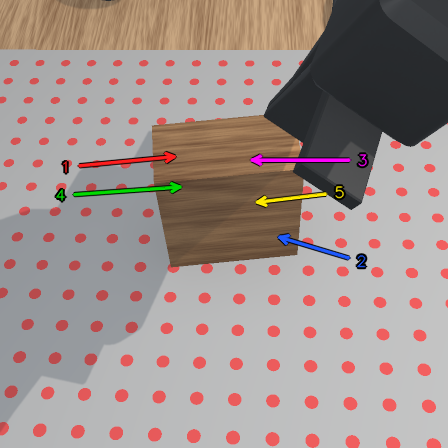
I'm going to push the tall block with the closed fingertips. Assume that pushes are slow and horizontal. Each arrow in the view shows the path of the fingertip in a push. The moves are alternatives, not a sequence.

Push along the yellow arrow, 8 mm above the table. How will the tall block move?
It slides, and turns counterclockwise by about 20° (seen from above).

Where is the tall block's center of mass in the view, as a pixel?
[228, 193]

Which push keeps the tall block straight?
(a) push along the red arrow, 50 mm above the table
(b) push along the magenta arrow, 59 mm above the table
(b)
